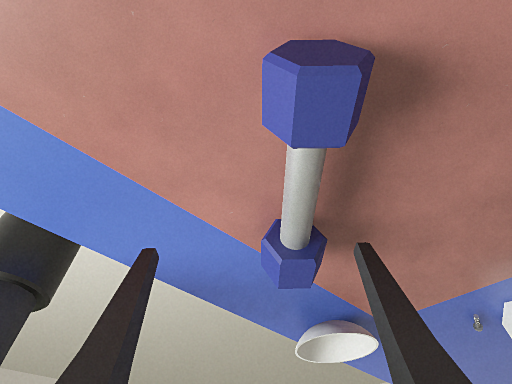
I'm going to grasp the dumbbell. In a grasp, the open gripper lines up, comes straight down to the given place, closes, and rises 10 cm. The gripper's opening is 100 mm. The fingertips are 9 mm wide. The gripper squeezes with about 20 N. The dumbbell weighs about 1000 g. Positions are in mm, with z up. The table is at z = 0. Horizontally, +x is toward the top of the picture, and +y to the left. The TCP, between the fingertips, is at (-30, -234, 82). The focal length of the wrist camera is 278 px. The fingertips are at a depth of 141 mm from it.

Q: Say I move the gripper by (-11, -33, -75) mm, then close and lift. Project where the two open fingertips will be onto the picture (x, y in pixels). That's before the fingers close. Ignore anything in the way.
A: (231, 175) and (367, 172)

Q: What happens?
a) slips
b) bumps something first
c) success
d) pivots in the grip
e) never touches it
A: c

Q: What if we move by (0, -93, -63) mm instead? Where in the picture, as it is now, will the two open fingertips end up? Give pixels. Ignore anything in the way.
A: (318, 173) and (465, 169)

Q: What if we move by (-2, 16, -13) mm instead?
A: (134, 234) and (318, 230)

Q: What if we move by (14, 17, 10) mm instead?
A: (106, 253) and (330, 247)

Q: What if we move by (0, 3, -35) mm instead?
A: (165, 203) and (332, 198)

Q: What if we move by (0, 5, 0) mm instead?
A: (146, 252) and (344, 247)

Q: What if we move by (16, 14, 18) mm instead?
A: (104, 264) and (343, 258)

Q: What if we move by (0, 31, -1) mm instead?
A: (96, 251) and (293, 245)
